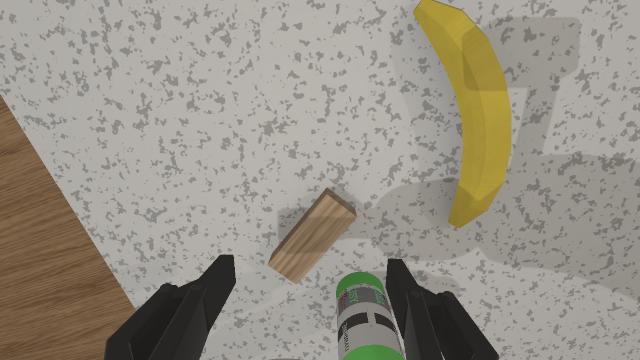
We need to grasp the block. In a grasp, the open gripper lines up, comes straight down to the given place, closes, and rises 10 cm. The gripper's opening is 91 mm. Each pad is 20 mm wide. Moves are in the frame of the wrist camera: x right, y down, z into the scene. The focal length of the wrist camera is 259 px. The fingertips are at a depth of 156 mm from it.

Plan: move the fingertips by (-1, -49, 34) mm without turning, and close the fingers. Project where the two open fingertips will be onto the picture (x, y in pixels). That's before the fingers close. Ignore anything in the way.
(248, 187) and (373, 189)

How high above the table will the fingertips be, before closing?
6 mm

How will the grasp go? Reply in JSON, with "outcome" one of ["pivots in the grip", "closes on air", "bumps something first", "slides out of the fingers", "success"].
{"outcome": "slides out of the fingers"}
